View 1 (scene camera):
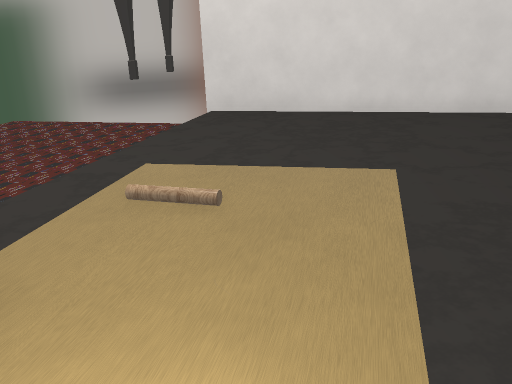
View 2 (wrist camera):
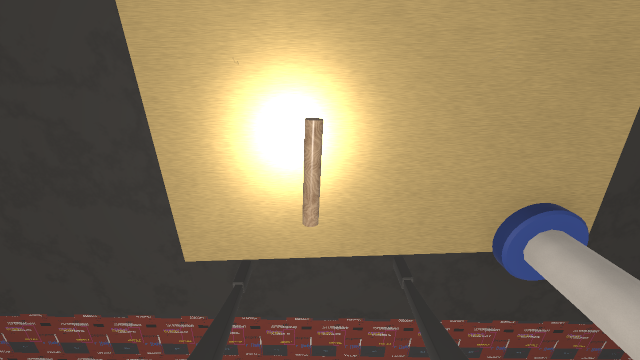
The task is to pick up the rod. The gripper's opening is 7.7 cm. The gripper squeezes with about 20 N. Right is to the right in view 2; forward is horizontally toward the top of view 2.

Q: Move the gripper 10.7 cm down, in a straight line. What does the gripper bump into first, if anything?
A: Nothing

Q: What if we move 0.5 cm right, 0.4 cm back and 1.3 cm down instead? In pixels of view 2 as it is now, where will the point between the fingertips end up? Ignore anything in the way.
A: [330, 255]

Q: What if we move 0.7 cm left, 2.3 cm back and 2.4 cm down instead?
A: [311, 267]

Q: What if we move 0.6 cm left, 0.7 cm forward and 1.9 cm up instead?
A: [311, 278]

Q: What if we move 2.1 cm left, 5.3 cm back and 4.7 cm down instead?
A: [294, 278]

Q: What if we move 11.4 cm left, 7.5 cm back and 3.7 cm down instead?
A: [174, 311]

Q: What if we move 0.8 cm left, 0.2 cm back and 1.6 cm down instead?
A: [309, 248]

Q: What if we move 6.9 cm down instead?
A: [320, 205]

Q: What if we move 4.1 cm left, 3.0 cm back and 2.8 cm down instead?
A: [261, 272]
